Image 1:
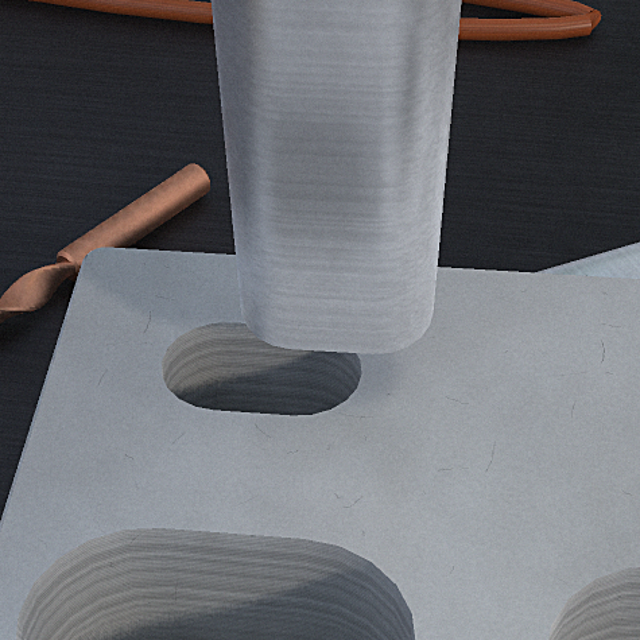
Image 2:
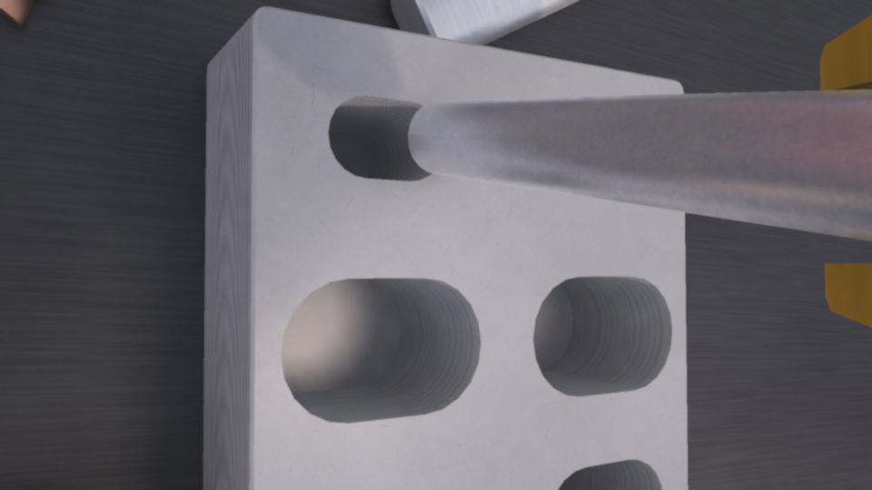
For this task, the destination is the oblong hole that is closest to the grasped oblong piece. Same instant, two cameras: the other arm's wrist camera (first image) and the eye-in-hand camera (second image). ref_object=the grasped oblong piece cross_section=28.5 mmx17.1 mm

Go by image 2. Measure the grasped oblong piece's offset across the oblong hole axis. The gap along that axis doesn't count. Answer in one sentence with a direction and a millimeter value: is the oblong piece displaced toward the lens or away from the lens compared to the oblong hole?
It is displaced 10.7 mm away from the lens.

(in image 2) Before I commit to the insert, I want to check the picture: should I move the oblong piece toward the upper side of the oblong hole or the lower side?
Move it toward the upper side in the picture.

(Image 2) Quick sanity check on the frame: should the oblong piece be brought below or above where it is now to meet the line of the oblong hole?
Above

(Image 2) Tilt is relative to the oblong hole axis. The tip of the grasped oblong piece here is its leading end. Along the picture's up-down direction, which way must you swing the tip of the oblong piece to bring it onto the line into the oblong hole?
Downward

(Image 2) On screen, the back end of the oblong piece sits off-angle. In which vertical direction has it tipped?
Down

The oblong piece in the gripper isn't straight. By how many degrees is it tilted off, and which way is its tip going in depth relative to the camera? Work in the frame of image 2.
3.7°, tip away from the camera

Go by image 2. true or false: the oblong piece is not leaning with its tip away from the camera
false
